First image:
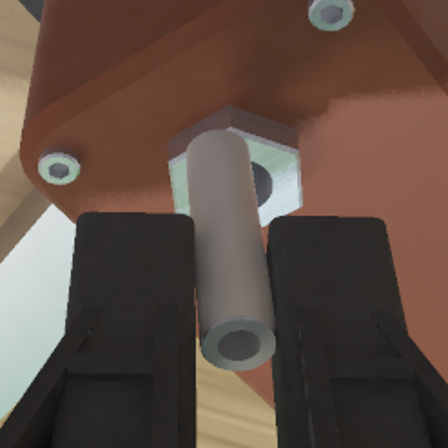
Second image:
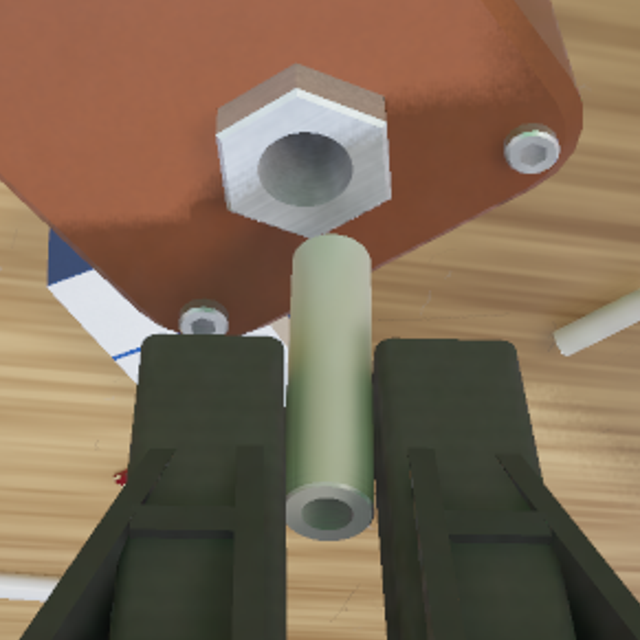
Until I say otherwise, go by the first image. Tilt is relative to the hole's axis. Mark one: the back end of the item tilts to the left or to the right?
right

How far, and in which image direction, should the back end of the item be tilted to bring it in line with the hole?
2° to the left

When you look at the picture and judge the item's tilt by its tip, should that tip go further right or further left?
The tip should go further right.

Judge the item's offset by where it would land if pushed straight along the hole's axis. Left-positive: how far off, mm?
2 mm

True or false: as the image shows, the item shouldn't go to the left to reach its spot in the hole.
True

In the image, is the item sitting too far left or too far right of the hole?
Left

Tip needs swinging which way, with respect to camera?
Toward the camera.

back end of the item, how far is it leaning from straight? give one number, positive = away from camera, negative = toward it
-2°

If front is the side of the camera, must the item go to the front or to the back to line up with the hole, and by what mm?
To the back, 7 mm.
